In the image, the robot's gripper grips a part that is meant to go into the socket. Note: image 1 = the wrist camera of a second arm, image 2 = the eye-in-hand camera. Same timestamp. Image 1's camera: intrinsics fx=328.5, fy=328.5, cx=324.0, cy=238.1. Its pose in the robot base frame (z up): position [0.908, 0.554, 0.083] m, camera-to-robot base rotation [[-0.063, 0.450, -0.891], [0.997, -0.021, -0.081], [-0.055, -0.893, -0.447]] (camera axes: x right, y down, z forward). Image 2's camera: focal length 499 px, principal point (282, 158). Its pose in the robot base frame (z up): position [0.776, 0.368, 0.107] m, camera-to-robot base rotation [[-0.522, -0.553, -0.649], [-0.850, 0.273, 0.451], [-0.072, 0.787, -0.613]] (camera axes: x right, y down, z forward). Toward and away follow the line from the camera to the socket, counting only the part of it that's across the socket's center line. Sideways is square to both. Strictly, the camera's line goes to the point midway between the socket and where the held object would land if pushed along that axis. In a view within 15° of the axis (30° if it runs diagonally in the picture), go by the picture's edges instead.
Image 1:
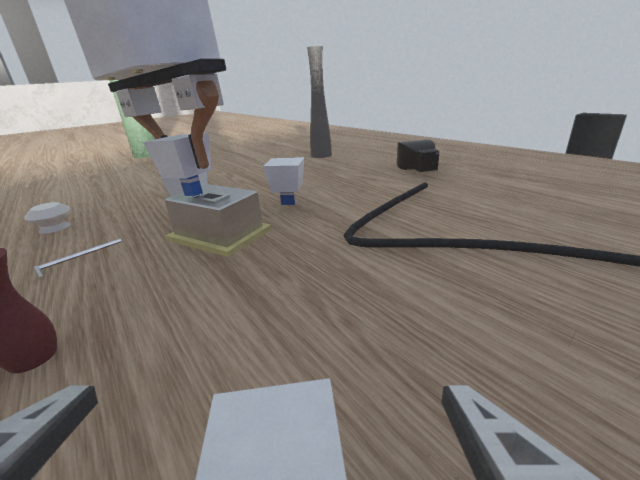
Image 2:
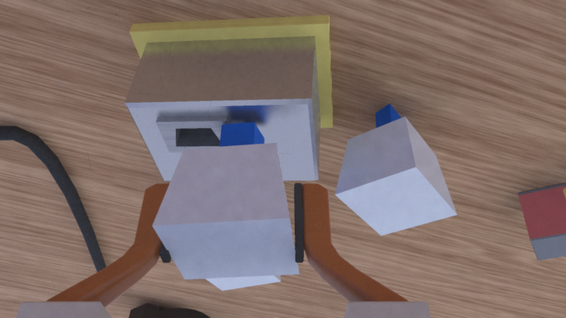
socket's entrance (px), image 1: (211, 196)
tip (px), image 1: (193, 194)
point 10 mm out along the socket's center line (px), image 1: (208, 182)
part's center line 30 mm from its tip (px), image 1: (180, 151)
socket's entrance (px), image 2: (196, 137)
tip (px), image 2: (240, 130)
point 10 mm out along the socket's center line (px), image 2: (190, 163)
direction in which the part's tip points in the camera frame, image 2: [0.00, -0.78, 0.62]
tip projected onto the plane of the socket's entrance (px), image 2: (240, 129)
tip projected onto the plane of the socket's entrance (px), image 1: (193, 195)

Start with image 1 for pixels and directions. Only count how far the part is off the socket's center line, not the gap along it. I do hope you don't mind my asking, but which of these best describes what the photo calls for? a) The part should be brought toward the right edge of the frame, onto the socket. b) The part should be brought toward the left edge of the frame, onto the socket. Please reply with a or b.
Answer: a

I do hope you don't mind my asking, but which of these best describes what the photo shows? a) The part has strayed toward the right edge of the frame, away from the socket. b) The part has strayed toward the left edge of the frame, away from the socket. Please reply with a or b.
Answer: b

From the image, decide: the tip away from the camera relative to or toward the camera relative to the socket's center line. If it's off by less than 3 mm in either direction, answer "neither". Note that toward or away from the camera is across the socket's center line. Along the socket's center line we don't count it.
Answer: away

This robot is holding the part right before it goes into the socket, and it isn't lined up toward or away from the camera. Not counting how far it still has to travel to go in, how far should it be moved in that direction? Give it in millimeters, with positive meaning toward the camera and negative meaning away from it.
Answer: +8.9 mm

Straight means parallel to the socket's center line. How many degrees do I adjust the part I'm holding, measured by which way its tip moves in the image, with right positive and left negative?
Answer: -2.6°

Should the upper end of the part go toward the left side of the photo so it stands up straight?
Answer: No

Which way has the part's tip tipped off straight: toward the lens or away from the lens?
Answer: Toward the lens, by 3.3°.

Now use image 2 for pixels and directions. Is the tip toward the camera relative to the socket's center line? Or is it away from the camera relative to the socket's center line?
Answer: toward

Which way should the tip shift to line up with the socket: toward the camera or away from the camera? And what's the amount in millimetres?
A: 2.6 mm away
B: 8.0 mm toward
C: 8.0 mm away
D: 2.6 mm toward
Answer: C
